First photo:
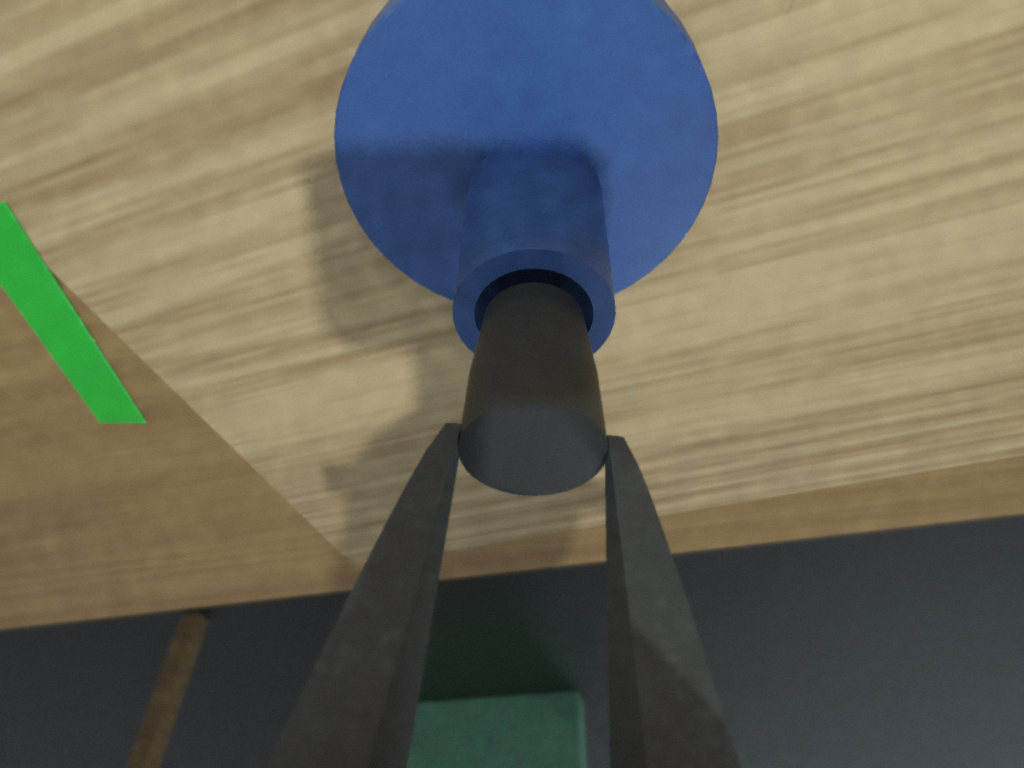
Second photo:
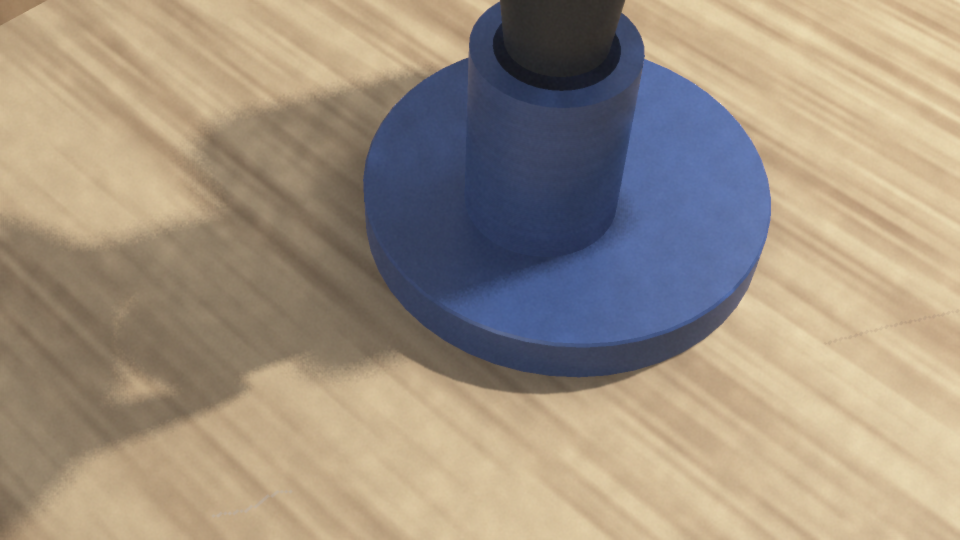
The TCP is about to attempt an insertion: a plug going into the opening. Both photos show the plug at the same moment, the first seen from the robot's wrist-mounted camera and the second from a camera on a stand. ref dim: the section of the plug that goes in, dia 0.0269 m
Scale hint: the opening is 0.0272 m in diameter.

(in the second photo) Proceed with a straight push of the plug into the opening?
Yes. It's lined up and straight, so guide it straight in.
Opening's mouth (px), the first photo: (533, 316)
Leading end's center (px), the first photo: (533, 322)
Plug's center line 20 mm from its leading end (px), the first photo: (533, 386)
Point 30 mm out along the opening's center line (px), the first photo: (532, 415)
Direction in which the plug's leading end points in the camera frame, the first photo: [0.03, -0.72, 0.69]
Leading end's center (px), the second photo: (557, 40)
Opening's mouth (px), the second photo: (556, 46)
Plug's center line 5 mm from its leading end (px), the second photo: (559, 21)
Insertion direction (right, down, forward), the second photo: [-0.03, 0.62, 0.79]
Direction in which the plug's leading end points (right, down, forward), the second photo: [-0.03, 0.61, 0.79]
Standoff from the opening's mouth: 2 mm
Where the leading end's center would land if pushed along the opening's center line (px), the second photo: (556, 46)
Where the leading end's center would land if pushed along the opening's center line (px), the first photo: (533, 317)
